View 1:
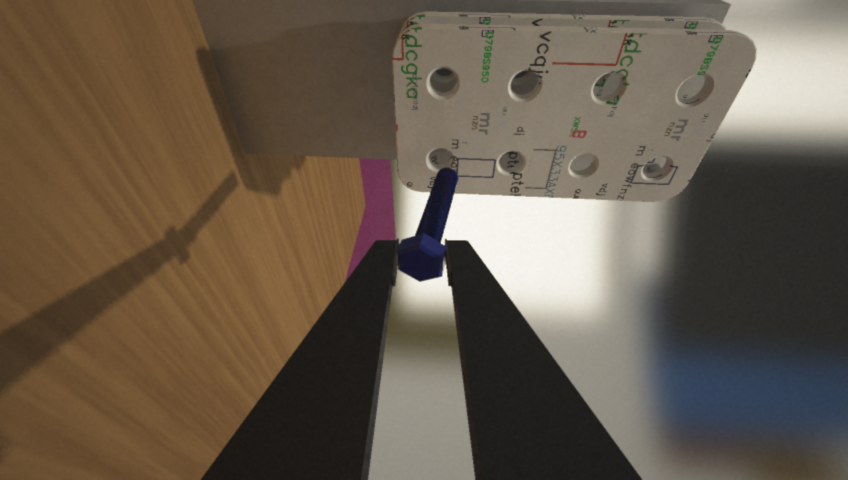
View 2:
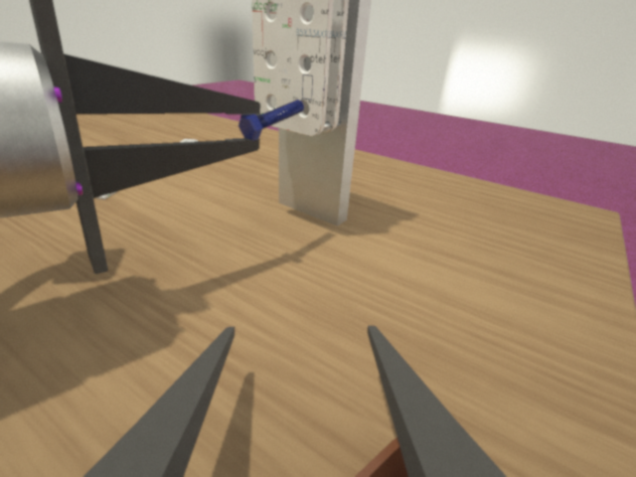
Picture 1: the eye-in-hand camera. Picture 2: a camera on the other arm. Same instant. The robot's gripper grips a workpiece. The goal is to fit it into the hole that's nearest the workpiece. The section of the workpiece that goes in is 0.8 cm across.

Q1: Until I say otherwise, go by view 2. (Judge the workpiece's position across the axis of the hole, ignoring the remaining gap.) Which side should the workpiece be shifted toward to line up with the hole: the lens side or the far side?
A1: the far side

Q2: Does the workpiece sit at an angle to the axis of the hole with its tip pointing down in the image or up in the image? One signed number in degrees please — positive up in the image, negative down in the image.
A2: 8

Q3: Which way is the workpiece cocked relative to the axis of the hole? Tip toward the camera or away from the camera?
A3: Toward

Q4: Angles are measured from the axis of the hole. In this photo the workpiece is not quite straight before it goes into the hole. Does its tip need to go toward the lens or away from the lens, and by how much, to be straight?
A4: Away from the lens, 3°

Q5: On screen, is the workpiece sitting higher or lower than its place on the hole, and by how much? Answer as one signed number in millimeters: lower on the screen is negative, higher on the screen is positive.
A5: +2.1 mm

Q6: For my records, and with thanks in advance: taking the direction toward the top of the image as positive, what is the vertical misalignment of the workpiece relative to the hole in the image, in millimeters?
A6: +2.1 mm
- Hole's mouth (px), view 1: (440, 160)
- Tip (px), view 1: (447, 176)
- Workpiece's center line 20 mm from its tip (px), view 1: (436, 210)
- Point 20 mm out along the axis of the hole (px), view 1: (437, 192)
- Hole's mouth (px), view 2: (303, 109)
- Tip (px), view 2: (299, 105)
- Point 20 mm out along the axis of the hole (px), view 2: (282, 113)
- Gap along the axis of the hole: 6.9 mm
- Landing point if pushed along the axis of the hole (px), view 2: (306, 104)
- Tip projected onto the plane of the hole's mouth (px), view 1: (447, 166)
